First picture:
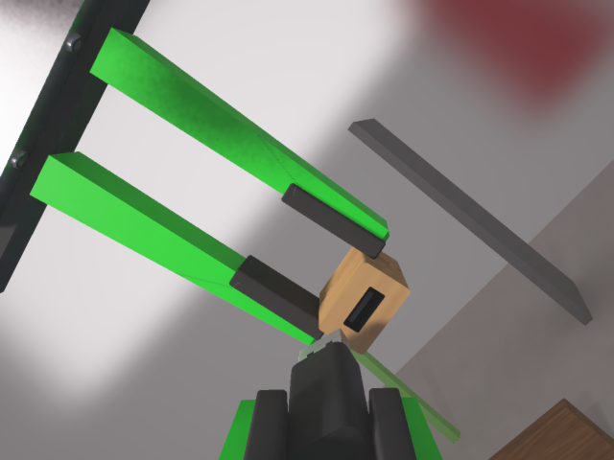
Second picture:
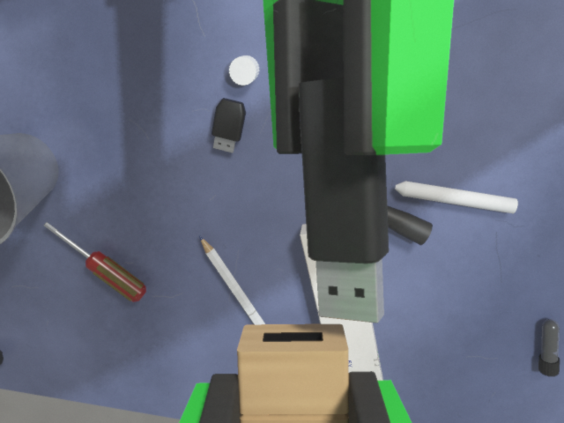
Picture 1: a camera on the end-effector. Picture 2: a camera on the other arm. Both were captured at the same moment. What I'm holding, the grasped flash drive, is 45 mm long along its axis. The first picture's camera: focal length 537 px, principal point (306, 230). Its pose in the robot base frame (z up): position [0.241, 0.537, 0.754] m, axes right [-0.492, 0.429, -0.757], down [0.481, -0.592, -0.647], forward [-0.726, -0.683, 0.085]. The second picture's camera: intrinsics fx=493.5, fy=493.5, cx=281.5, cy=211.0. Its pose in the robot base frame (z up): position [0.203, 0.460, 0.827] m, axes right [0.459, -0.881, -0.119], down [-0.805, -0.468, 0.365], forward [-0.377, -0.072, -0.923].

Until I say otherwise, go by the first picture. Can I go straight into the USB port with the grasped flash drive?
No. Turn the grasped flash drive 25° anticlockwise, as seen from its rear end. Move the grasped flash drive 10.7 mm to the right and 6.3 mm toward the viewer. Then push it straight in.

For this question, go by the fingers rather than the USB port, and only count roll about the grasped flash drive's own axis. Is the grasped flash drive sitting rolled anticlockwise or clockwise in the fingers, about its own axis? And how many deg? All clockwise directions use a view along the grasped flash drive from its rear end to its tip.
anticlockwise, 31°
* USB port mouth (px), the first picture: (363, 309)
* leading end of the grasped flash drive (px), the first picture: (324, 346)
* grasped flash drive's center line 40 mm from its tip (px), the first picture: (329, 445)
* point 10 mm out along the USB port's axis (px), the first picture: (367, 326)
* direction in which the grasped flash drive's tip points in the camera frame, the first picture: [0.01, -0.22, 0.98]
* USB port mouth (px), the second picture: (292, 336)
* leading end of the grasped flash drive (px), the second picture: (351, 316)
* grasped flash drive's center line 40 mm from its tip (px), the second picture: (341, 107)
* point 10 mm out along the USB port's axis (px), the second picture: (291, 290)
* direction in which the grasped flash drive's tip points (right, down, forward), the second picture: [0.07, 0.99, 0.14]
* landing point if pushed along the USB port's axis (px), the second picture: (351, 345)
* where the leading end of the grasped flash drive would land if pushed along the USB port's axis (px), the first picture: (324, 335)
